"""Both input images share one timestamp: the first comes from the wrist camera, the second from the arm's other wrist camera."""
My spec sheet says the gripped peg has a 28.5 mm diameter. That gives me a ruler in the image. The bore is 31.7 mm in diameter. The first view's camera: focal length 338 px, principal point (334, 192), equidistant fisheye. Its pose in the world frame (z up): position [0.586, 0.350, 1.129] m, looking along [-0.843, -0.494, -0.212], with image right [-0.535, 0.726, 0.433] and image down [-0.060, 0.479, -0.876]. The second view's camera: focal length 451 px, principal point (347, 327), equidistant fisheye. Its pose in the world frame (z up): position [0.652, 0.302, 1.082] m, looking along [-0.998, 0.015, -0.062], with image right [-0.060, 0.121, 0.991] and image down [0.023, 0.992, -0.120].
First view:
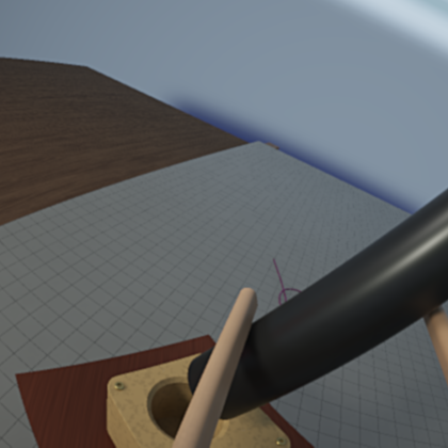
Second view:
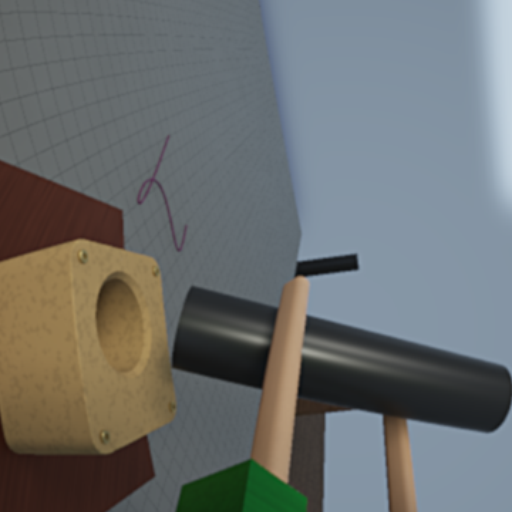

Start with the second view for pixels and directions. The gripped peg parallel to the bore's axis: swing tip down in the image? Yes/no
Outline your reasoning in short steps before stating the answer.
Tip at (182, 326)
50 mm back along its center line: (324, 361)
If it were straight, that would be at (330, 307)
The difference has a component of 55.9 px down in the image
At about 3.04 px/mm, that's 55.9 / 3.04 = 18.4 mm
Its rear end leans asin(18.4 / 50) = 22° that way, so its tip points up in the image
Answer: yes

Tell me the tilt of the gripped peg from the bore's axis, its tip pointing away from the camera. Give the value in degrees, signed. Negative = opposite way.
-18

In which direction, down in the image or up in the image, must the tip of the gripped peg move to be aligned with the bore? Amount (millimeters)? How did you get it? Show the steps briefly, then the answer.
Tip at (182, 326), bore at (126, 324)
Gap along the axis ≈ 17.5 mm
Pushed straight in, it lands at (137, 333)
Its miss has a component of 10.0 px down in the image
Scale that way ≈ 2.96 px/mm
Offset = 10.0 / 2.96 = 3.4 mm
Answer: up, 3.4 mm

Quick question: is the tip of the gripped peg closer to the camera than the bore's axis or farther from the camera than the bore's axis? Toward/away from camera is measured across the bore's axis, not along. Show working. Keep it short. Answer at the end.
The second view: tip at (182, 326), bore at (126, 324)
The first view: tip at (215, 387), bore at (188, 409)
Let g be the gap along the axis, d the offset away from the second view's camera, and s the offset downward in the second view
s ≈ 3.4 mm
In the second view it looks 18.7 mm out along the axis: 0.85 g + 0.52 d - 0.01 s = 18.7
In the first view it looks 7.1 mm across the axis (right is positive): 0.61 d + 0.79 s = 7.1
Solving: g = 17.6 mm, d = 7.2 mm
Answer: farther
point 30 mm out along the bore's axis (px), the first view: (203, 368)
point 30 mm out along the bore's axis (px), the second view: (207, 312)
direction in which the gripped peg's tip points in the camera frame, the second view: [-0.94, -0.24, -0.25]
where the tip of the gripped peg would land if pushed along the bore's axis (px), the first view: (206, 409)
